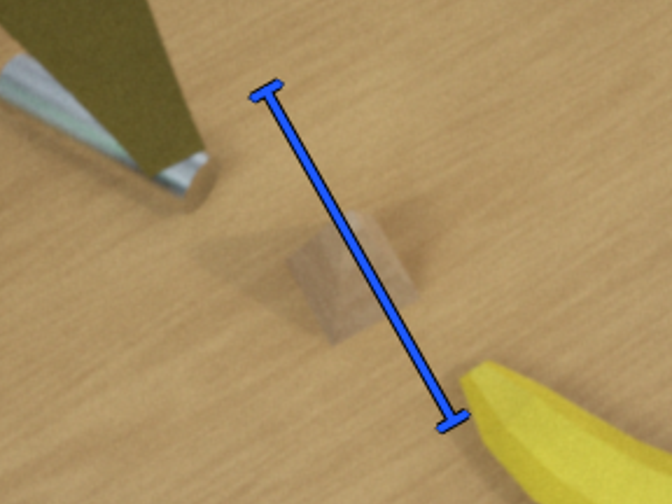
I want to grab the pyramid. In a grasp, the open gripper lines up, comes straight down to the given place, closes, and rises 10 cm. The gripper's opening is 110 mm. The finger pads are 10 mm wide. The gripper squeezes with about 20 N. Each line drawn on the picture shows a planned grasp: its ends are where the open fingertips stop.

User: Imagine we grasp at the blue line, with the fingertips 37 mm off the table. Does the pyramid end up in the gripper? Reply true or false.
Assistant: true
